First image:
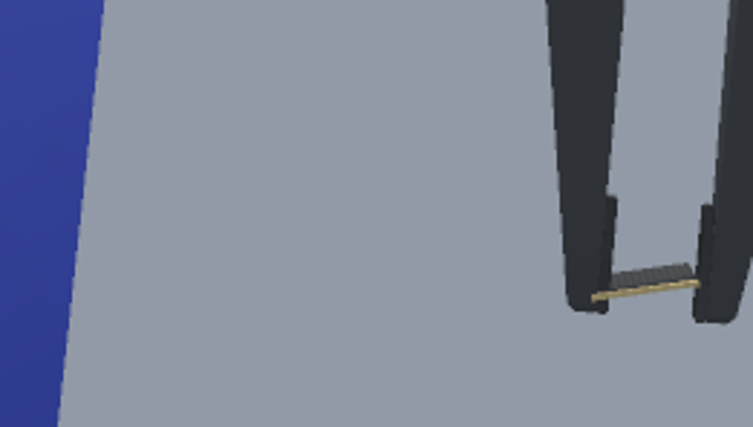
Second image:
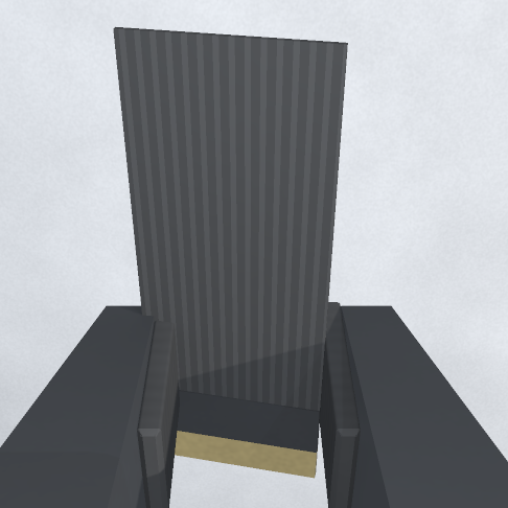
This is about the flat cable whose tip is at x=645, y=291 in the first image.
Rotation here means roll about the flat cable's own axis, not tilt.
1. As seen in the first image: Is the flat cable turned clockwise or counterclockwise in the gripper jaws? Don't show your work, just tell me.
Counterclockwise

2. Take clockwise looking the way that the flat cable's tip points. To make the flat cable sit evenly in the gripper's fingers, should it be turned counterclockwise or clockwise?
Counterclockwise

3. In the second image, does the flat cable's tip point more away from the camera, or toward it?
Away
